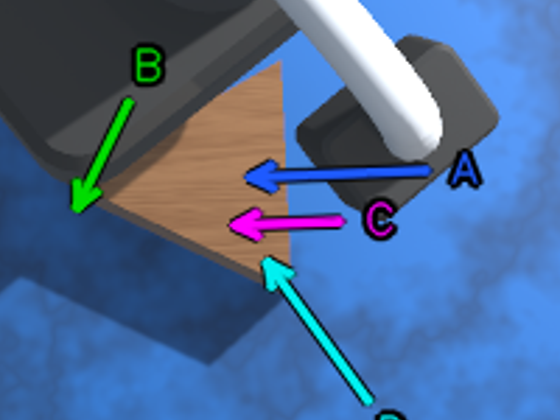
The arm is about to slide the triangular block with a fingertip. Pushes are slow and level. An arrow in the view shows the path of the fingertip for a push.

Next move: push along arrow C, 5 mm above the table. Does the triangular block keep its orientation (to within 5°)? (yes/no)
no
